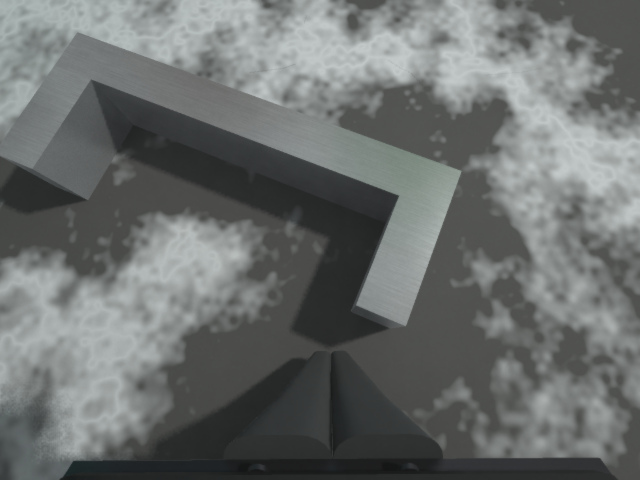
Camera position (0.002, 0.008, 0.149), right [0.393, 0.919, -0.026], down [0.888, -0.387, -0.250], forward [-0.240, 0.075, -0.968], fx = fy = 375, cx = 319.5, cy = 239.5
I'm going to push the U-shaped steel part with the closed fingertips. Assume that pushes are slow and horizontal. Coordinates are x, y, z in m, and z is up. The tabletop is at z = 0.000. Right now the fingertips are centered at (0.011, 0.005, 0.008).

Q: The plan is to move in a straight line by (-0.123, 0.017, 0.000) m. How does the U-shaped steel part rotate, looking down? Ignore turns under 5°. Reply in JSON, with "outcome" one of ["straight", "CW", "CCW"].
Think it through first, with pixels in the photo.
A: The push goes from (330, 364) to (254, 78).
In the photo, it goes mostly up.
The center of mass is at (244, 157). Projected to the push's height, it's at (248, 166).
The push's line passes right of the center of mass.
Pushing up, right of the center of mass, turns it counterclockwise.
Answer: {"outcome": "CCW"}
